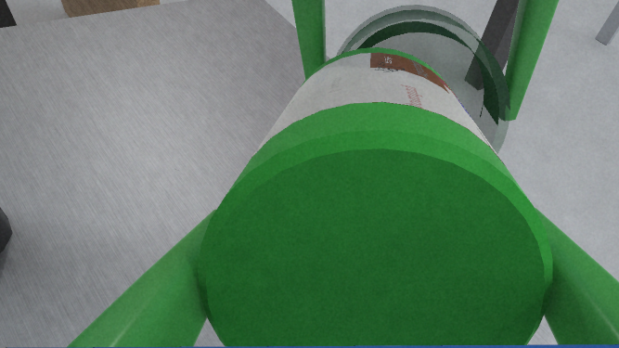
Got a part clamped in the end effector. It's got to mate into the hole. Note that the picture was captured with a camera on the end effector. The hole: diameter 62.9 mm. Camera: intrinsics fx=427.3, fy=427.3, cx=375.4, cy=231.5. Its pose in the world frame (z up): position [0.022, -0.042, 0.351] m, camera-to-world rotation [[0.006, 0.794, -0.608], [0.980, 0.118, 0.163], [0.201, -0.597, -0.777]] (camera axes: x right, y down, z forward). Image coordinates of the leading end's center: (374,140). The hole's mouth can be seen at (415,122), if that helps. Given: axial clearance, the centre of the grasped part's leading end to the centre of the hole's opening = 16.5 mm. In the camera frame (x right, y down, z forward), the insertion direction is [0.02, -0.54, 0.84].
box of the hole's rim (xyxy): [333, 32, 499, 195]
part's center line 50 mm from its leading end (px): (375,206)
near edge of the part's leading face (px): (366,53)
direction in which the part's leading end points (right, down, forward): [0.00, -0.51, 0.86]
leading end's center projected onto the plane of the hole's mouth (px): (375,125)
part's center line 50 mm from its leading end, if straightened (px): (371,213)
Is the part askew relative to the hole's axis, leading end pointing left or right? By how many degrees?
left, 1°
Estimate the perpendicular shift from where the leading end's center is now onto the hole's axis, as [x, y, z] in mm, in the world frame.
[0.0, 14.5, 4.0]
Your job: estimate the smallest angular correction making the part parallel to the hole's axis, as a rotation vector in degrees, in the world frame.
[0, 2, -1]
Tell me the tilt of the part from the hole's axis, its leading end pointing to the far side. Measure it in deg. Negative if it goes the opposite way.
+2
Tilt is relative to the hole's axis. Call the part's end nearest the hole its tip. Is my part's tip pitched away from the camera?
Yes.
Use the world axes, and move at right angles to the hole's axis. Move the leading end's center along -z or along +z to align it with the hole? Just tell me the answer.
+z
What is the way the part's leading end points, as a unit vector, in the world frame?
[-0.93, 0.08, -0.37]
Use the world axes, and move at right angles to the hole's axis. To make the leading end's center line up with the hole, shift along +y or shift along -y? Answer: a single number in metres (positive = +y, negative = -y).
+0.0145
